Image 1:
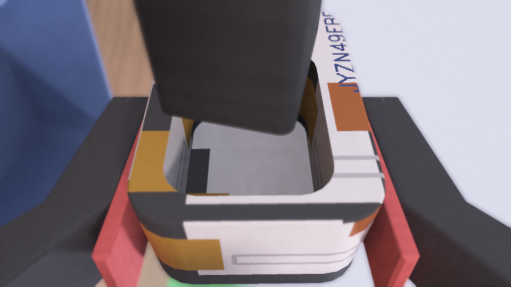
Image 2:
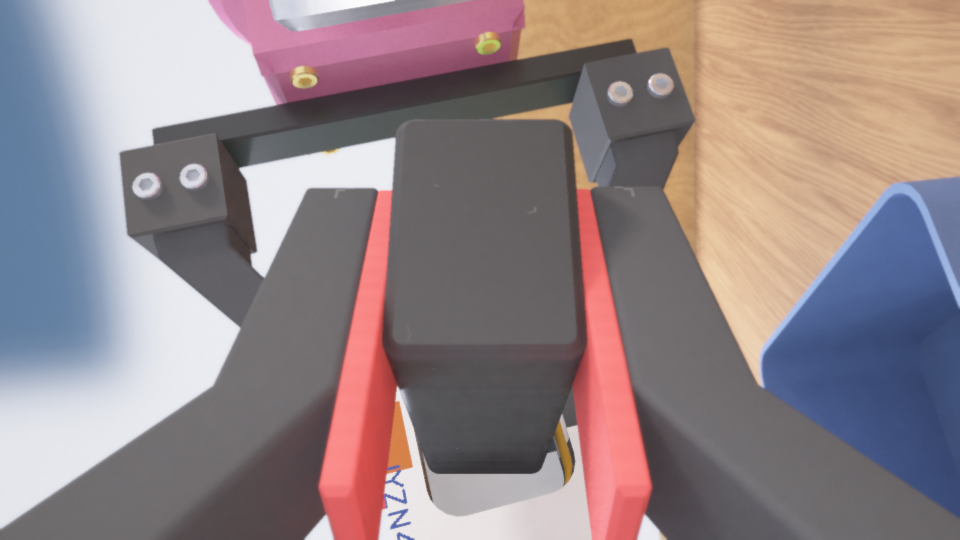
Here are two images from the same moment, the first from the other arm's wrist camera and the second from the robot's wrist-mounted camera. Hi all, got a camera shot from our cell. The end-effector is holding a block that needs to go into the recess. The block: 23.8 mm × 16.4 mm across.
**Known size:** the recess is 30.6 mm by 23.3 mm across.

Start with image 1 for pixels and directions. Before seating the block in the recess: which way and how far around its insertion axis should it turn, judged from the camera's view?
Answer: counterclockwise 14°
